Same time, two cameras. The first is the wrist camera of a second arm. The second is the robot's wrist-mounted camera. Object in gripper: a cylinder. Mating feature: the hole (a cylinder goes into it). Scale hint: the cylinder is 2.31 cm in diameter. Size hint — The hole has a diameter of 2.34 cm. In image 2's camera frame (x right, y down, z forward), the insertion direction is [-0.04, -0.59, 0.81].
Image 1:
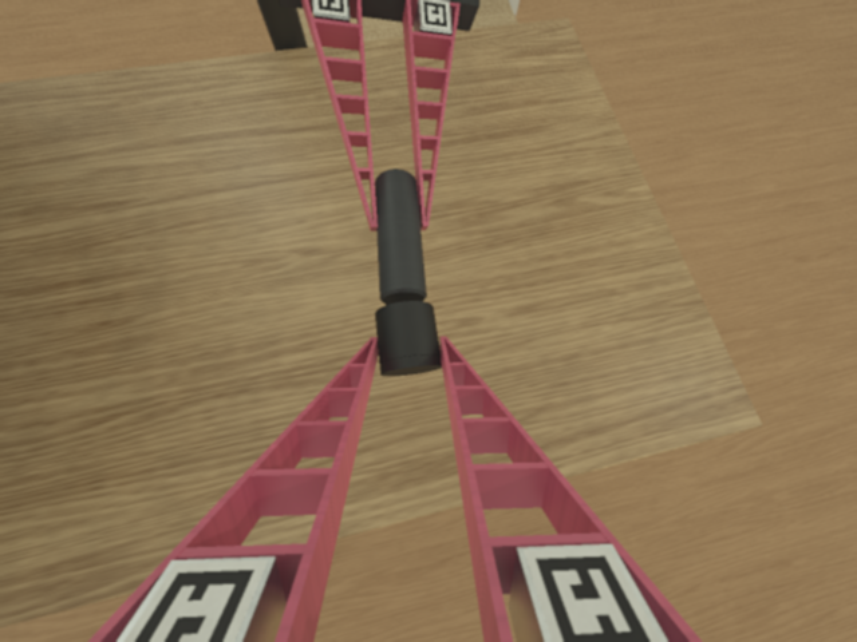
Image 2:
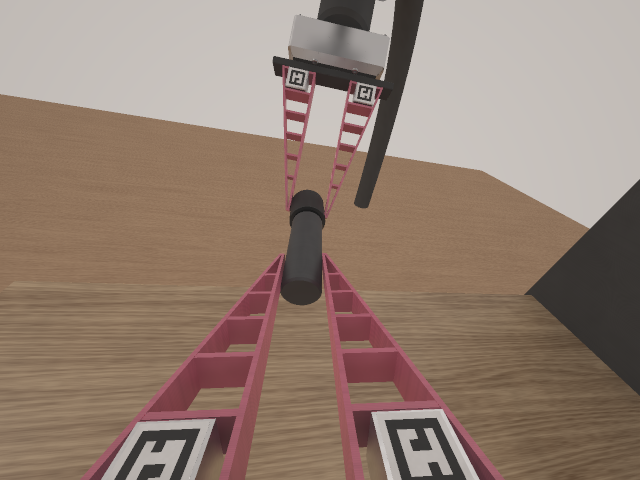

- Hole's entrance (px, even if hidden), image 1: (404, 310)
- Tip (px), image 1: (403, 300)
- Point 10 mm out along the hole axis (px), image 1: (402, 291)
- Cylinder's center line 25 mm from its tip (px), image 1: (400, 254)
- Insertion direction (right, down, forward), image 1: [0.14, 0.95, -0.28]
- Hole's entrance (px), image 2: (307, 222)
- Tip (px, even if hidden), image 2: (307, 223)
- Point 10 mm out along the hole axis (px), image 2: (307, 229)
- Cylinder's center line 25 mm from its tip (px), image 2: (305, 243)
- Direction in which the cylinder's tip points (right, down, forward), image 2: [0.01, -0.60, 0.80]
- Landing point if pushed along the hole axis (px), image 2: (307, 220)
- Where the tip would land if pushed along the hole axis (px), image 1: (404, 309)
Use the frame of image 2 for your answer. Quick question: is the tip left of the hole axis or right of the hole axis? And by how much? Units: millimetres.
0.0 mm
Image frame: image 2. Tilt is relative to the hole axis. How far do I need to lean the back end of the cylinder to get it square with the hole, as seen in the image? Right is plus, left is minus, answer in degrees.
3°
